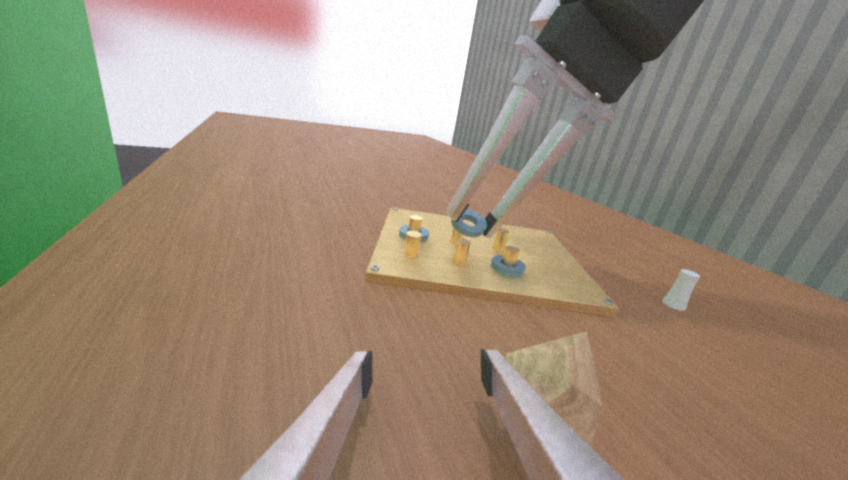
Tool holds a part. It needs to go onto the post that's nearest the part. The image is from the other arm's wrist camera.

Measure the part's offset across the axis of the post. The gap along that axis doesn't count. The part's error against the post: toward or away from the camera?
Away

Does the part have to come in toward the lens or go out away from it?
in

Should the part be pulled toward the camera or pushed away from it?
pulled

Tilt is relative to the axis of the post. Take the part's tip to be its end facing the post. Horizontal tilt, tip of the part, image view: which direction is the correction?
Right

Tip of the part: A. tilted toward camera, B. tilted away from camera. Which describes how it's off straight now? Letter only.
B

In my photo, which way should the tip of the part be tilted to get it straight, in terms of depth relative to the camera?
Toward the camera

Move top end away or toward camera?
away
